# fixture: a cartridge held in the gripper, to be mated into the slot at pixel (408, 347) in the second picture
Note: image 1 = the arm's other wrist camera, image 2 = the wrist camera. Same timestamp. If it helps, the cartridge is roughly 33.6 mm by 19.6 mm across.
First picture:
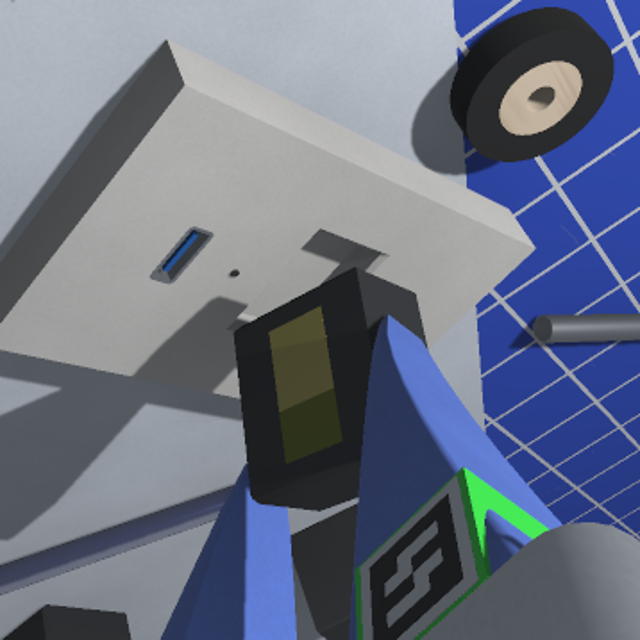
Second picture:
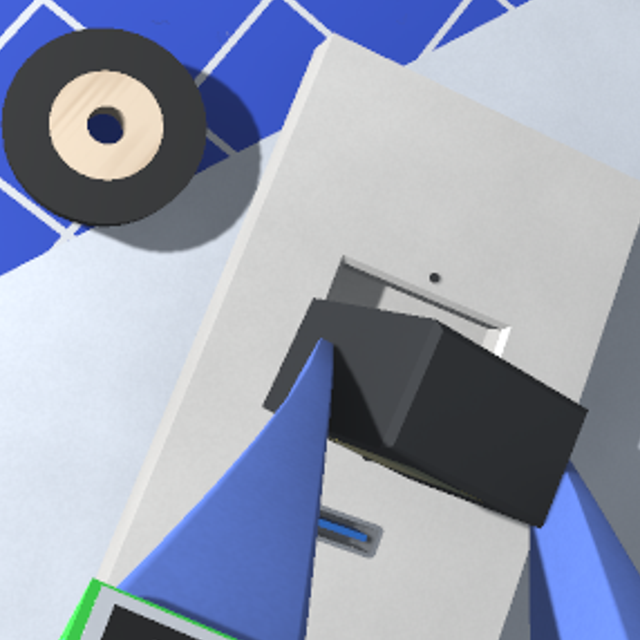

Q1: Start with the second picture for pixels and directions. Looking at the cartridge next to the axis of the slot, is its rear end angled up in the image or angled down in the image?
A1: down

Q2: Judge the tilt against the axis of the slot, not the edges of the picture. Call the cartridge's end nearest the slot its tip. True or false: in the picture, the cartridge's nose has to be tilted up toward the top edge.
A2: False

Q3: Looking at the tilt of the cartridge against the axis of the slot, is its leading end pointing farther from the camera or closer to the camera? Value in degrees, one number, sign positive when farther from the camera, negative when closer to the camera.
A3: -17

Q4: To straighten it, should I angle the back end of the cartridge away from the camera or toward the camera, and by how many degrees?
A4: Toward the camera, 17 degrees

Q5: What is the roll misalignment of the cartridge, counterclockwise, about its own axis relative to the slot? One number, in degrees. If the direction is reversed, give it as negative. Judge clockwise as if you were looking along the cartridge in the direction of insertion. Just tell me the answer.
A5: -4

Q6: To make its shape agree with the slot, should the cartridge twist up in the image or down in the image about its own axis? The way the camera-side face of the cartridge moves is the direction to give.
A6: down

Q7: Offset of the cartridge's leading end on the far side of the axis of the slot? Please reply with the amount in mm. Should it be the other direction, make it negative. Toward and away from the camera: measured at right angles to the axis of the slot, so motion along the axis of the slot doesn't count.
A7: -13

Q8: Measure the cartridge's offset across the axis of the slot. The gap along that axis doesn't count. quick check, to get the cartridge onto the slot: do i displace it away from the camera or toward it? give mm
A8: away from the camera, 13 mm
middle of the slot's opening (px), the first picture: (305, 295)
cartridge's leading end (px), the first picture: (323, 308)
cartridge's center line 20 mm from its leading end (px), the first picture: (337, 399)
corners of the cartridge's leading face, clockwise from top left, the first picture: (240, 326), (354, 266), (407, 289), (295, 344)
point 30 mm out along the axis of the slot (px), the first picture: (350, 399)
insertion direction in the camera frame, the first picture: [-0.33, -0.68, 0.65]
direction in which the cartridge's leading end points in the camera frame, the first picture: [-0.15, -0.86, 0.50]
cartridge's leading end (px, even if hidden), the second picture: (360, 390)
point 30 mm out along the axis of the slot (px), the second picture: (465, 353)
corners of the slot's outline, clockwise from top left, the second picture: (346, 262), (504, 329), (468, 429), (305, 365)
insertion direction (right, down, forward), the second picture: [-0.34, 0.09, 0.94]
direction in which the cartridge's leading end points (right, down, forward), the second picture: [-0.58, -0.02, 0.81]
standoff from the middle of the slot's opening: 17 mm
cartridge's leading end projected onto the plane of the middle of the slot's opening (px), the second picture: (335, 384)
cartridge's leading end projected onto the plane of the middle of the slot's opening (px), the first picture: (298, 251)
